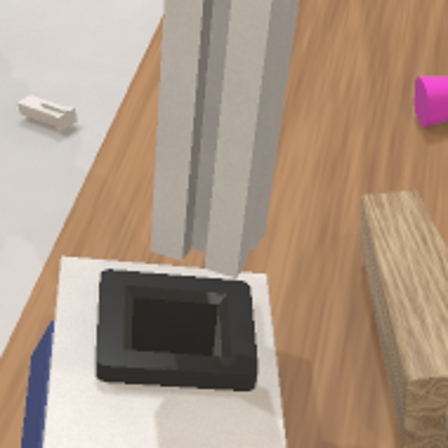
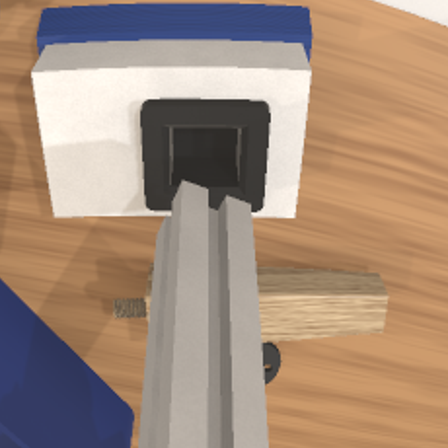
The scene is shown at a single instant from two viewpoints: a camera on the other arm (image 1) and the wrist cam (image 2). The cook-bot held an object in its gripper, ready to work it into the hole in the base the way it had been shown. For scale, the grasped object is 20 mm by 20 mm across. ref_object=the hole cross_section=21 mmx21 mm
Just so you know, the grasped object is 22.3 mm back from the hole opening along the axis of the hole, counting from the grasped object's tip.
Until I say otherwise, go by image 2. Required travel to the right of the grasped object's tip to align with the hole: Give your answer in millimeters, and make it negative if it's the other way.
0.4
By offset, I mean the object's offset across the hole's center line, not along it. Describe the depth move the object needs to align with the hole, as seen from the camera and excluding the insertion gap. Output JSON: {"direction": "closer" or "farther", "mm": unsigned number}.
{"direction": "closer", "mm": 5.6}
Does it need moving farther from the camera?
No.
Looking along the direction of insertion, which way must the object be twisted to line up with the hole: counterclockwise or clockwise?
counterclockwise
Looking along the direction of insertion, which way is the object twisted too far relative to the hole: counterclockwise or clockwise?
clockwise
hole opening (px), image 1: [177, 320]
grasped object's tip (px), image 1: [209, 242]
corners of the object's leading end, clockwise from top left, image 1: [183, 208], [265, 234], [236, 278], [150, 251]
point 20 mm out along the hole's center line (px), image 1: [183, 248]
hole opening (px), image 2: [204, 161]
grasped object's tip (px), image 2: [202, 219]
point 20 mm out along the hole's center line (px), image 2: [204, 198]
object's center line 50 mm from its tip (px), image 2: [201, 352]
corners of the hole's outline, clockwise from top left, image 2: [168, 130], [241, 131], [238, 190], [170, 189]
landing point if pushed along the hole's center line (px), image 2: [203, 176]
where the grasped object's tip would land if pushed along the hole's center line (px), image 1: [200, 323]
